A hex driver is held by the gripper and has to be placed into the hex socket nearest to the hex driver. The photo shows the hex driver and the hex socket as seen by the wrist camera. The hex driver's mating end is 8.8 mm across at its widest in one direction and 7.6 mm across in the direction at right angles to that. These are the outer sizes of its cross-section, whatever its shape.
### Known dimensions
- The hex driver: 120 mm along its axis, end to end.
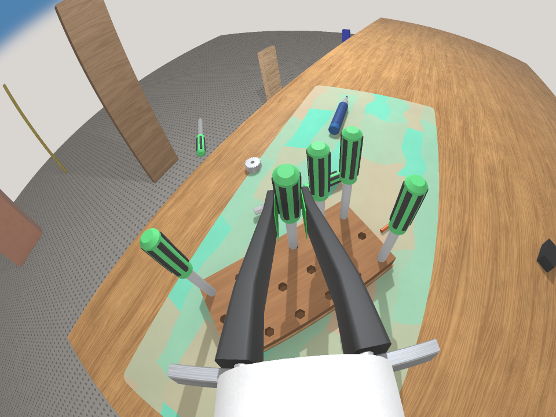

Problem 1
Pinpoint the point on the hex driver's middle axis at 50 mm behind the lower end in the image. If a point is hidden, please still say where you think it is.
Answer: (291, 224)
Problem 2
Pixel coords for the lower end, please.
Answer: (293, 246)
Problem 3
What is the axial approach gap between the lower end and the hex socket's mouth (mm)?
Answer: 1 mm
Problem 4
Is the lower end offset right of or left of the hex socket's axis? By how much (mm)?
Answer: Left, 1 mm
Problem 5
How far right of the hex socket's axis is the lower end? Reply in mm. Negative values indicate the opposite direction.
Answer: -1
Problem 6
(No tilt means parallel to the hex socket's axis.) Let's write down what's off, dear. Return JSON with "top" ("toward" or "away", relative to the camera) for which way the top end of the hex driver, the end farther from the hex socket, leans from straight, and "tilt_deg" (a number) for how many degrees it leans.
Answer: {"top": "toward", "tilt_deg": 8}
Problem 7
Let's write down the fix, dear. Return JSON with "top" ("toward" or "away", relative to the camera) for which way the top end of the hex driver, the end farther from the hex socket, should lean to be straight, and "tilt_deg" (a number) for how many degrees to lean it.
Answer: {"top": "away", "tilt_deg": 8}
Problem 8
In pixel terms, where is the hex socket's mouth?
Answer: (294, 245)
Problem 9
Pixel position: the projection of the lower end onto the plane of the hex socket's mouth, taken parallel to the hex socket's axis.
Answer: (293, 246)
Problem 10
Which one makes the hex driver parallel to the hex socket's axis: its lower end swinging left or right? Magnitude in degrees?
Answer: Right, 2°
